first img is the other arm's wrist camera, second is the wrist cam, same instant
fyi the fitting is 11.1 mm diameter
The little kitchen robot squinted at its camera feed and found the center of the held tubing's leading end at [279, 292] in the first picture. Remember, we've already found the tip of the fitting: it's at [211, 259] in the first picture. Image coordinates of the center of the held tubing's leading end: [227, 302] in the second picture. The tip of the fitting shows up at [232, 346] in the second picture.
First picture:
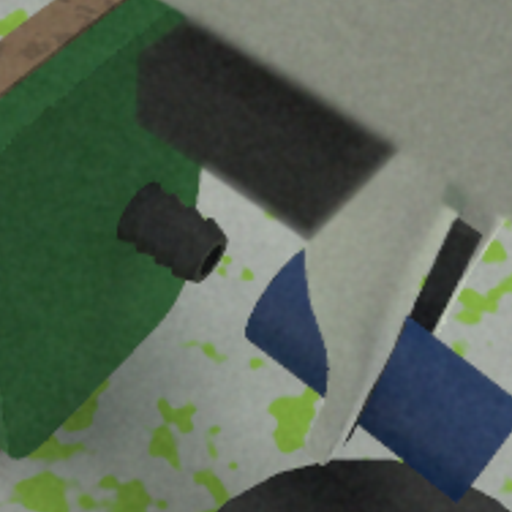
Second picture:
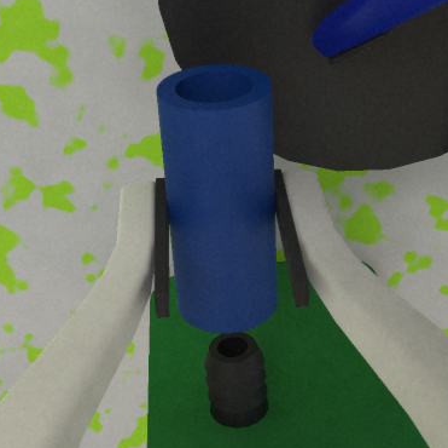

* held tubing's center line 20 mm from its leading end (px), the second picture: [221, 200]
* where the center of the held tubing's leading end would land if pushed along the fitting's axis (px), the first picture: [213, 247]
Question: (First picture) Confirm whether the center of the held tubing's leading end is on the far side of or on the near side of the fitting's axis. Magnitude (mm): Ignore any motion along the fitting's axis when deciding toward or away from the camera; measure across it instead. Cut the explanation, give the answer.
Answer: 2.6 mm to the near side
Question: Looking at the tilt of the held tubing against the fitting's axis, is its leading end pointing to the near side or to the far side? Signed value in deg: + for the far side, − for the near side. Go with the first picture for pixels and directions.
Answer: 1.1
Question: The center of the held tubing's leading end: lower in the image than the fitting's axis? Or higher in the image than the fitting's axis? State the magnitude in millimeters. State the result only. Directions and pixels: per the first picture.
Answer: 1.7 mm higher
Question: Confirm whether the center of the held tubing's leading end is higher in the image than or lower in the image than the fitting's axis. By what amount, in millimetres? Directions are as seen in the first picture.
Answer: 1.7 mm higher
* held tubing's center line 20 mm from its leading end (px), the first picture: [386, 373]
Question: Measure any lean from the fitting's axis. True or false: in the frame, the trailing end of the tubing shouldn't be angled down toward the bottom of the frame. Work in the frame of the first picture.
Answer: True
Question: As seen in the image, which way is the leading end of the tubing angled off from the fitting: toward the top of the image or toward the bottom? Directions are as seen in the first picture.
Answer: top
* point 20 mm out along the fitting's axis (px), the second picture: [222, 254]
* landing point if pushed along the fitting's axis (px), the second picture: [233, 358]
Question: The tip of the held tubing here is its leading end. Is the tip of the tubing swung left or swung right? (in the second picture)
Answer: It's swung left.
